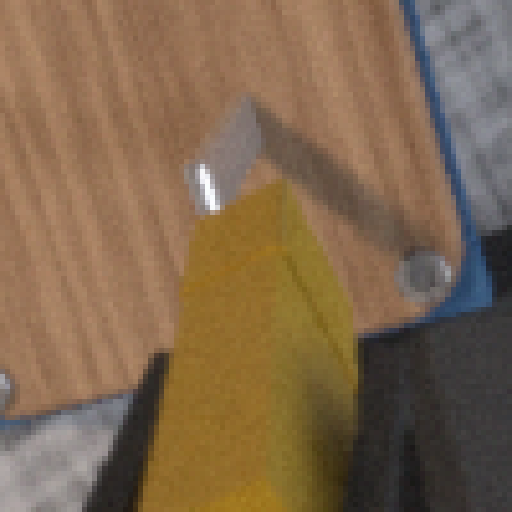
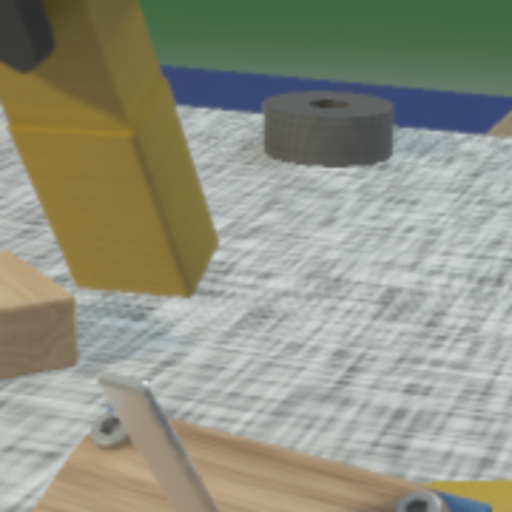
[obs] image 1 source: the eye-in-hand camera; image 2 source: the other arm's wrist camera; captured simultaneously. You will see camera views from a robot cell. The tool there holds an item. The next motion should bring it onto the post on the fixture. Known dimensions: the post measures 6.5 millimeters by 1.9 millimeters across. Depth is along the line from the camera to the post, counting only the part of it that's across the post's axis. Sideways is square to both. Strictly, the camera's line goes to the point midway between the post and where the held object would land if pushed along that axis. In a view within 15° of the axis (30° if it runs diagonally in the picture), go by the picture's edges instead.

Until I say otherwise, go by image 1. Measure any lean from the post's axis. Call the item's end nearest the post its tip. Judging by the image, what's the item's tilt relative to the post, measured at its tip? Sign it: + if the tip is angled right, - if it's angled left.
-5°
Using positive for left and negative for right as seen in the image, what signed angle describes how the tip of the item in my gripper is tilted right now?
5°
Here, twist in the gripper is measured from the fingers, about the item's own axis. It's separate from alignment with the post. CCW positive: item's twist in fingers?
+23°
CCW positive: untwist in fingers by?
-23°
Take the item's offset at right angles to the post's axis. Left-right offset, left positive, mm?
-8.4 mm
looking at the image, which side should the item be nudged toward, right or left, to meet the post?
left
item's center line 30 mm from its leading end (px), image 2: (55, 19)
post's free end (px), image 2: (120, 380)
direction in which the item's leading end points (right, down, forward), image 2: [0.14, 0.64, 0.76]
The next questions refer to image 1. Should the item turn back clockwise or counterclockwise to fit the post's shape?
clockwise
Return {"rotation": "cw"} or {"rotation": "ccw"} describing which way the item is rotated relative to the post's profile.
{"rotation": "ccw"}
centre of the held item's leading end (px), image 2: (148, 265)
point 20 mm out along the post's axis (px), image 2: (47, 254)
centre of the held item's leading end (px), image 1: (274, 265)
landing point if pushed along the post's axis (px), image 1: (288, 230)
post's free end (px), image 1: (202, 197)
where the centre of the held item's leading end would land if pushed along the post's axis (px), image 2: (188, 343)
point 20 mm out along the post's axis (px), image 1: (168, 252)
